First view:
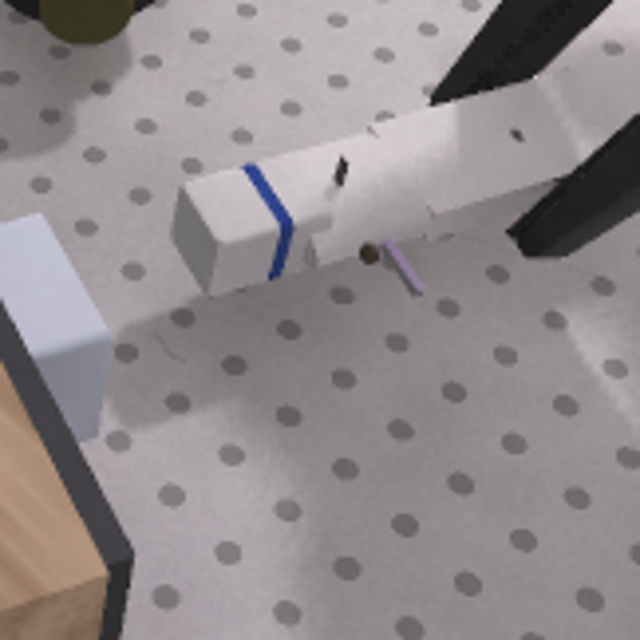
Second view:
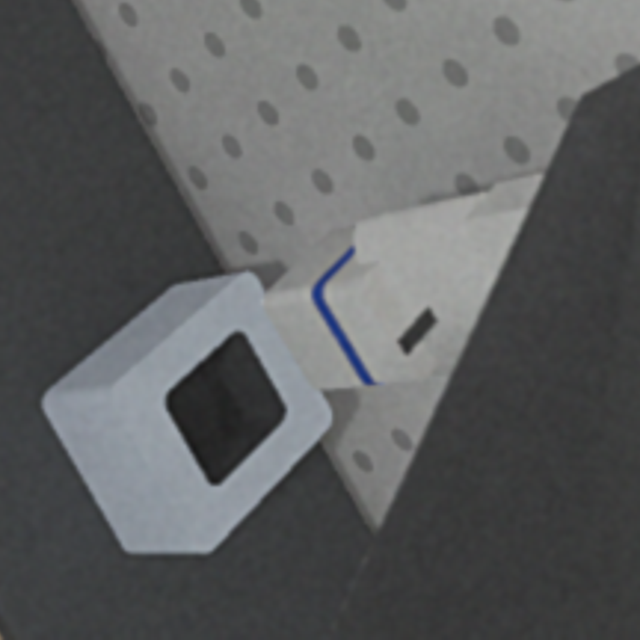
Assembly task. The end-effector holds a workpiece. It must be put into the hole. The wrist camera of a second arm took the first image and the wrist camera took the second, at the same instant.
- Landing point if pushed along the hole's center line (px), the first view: (39, 286)
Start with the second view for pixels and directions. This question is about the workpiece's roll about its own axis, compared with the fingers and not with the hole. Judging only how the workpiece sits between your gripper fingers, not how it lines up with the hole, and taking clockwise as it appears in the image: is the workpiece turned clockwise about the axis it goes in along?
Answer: Yes
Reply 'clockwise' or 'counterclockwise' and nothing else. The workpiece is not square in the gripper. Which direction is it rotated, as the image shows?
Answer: clockwise
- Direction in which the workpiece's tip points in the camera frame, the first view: [-0.93, 0.25, -0.26]
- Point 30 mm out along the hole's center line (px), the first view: (301, 255)
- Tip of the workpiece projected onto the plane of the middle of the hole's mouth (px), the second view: (205, 326)
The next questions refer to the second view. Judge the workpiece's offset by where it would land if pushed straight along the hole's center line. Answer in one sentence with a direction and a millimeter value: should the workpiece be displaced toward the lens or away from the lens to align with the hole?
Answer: It should be displaced 2.6 mm away from the lens.
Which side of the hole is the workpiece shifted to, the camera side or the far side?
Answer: The camera side, 2.6 mm.
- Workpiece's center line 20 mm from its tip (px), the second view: (461, 288)
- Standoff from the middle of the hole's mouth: 20.2 mm
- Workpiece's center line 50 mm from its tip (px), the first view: (545, 138)
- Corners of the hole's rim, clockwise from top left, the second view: (159, 398), (240, 324), (291, 414), (213, 492)
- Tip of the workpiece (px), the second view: (323, 308)
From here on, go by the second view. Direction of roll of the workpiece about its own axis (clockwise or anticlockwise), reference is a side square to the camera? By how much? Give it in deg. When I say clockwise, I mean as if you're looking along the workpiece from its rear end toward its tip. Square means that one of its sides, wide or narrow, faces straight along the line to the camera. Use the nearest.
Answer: Anticlockwise, 32.8 degrees
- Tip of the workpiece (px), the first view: (193, 241)
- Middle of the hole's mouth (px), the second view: (227, 406)
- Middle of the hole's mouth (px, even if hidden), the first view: (68, 325)
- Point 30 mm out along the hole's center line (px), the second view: (414, 388)
